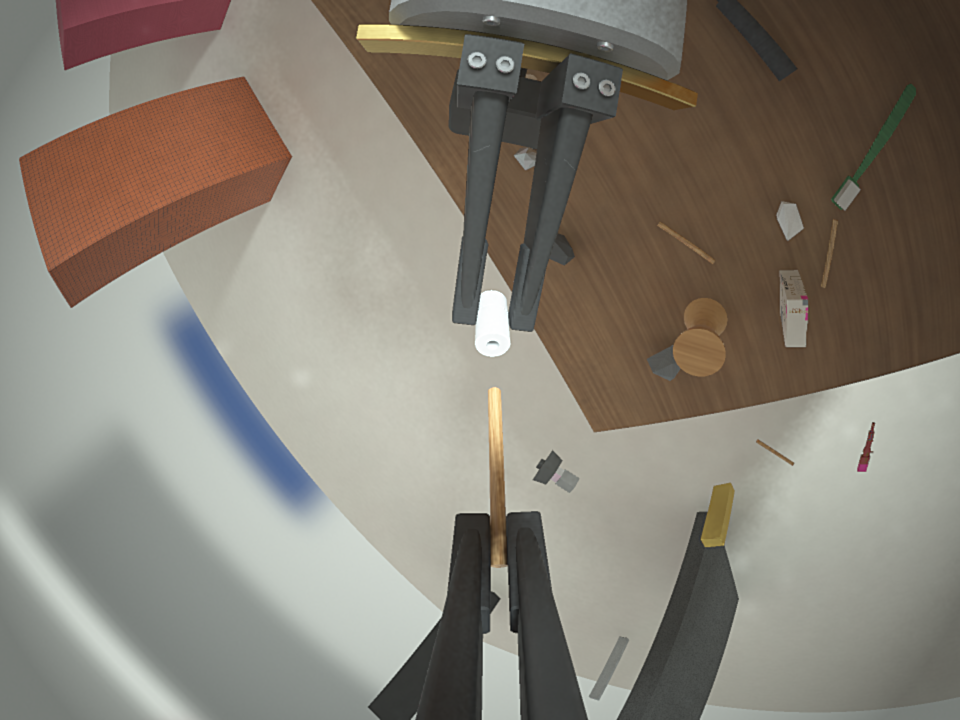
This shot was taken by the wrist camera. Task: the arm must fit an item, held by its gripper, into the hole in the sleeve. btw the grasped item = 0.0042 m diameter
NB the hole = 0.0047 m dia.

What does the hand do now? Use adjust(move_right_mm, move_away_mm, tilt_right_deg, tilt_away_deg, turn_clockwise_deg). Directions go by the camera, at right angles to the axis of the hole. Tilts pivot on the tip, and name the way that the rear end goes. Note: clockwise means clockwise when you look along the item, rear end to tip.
adjust(0.0, -0.1, 0, 0, 0)

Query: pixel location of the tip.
(494, 391)

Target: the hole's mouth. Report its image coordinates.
(492, 345)

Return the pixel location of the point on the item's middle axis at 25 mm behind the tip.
(496, 460)

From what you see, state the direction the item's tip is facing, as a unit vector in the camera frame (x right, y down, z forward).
[0.00, -0.74, 0.68]

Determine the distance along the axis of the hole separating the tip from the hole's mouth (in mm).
21 mm

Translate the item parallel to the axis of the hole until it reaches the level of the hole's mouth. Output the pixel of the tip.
(492, 345)

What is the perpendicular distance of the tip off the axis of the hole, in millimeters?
0 mm
